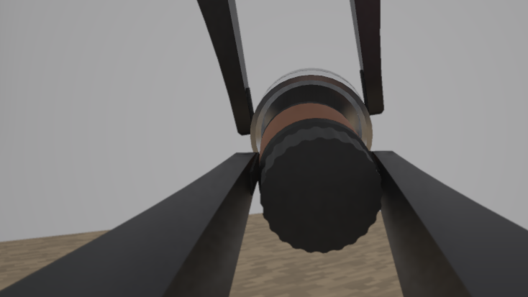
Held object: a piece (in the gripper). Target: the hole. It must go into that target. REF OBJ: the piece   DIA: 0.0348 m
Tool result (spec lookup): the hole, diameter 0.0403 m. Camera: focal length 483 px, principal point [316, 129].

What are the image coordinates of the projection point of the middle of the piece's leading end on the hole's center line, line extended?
[311, 146]

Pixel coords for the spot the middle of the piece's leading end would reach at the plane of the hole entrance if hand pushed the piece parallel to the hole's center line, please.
[308, 136]

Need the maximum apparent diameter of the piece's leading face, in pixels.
84 px

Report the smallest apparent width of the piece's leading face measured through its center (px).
80 px

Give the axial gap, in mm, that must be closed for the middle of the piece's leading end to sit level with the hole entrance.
Can't tell exactly from nearly end-on: about 10 to 30 mm. A look from the side would help.

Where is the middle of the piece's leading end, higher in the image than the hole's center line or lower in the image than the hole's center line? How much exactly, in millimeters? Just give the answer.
lower, 0.2 mm

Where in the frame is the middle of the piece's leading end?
[308, 147]

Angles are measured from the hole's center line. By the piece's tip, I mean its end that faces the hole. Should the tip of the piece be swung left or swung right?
It should be swung right.

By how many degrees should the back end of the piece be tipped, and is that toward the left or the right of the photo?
5°, toward the left.

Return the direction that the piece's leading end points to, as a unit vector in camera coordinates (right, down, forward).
[-0.09, -0.24, 0.97]

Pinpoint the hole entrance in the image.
[311, 135]

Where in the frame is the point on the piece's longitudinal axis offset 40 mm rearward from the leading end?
[319, 186]

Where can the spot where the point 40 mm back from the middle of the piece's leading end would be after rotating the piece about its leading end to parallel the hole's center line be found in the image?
[307, 186]

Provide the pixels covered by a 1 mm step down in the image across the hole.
2.4

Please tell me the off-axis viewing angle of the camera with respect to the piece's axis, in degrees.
16°
